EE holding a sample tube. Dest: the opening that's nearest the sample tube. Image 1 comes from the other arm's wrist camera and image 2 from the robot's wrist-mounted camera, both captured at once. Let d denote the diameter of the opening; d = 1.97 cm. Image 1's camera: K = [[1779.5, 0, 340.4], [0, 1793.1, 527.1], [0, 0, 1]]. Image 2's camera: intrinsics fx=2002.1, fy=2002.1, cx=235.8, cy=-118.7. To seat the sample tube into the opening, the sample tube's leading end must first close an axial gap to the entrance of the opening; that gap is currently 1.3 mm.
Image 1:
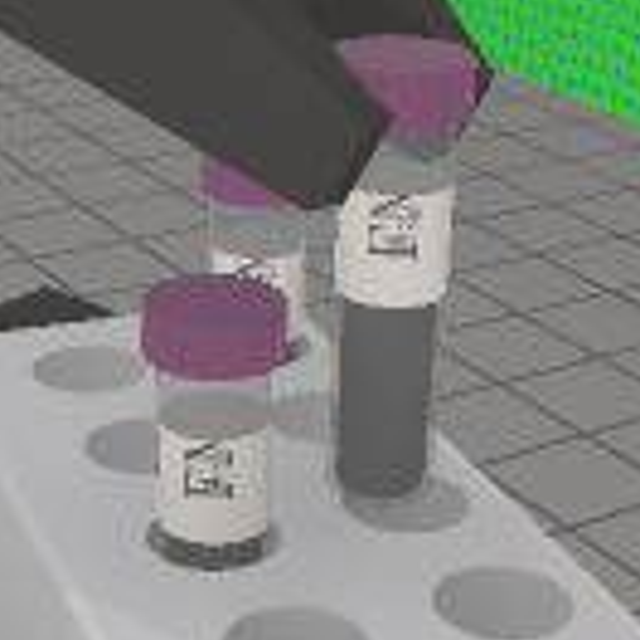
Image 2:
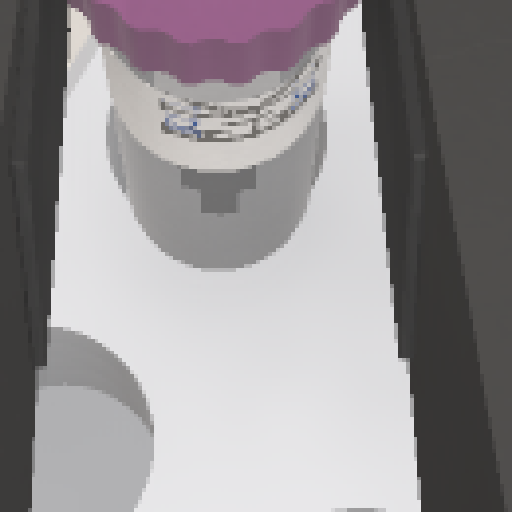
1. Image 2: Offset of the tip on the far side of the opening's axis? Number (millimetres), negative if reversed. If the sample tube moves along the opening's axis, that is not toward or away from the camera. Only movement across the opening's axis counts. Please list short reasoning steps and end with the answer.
Image 2: tip at [219, 182], opening at [216, 133]
Image 1: tip at [379, 484], opening at [405, 501]
Let g be the gap along the axis, d the offset away from image 2's camera, and s the offset to the right in image 2
s ≈ 0.1 mm
In image 2 it looks -4.3 mm out along the axis: 0.29 g + 0.96 d = -4.3
In image 1 it looks 2.3 mm out along the axis: 0.88 g - 0.25 d - 0.4 s = 2.3
Solving: g = 1.3 mm, d = -4.9 mm
Answer: -4.9
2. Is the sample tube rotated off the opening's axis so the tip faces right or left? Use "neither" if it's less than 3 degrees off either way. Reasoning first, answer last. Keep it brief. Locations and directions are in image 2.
Tip at [219, 182]
30 mm back along its center line: [217, 73]
If it were straight, that would be at [217, 73]
The difference has a component of 0.0 px right
At about 13.5 px/mm, that's 0.0 / 13.5 = 0.0 mm
Its tail end leans asin(0.0 / 30) = 0° that way
Answer: neither
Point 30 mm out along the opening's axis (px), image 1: [417, 315]
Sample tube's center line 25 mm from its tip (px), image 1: [387, 331]
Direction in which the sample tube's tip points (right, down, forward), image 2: [0.00, 0.41, 0.91]
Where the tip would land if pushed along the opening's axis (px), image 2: [219, 186]
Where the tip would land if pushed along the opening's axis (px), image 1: [379, 491]
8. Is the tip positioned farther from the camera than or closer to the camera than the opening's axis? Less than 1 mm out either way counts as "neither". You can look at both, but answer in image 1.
Farther
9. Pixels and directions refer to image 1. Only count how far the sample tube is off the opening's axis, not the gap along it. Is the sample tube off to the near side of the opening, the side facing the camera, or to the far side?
far
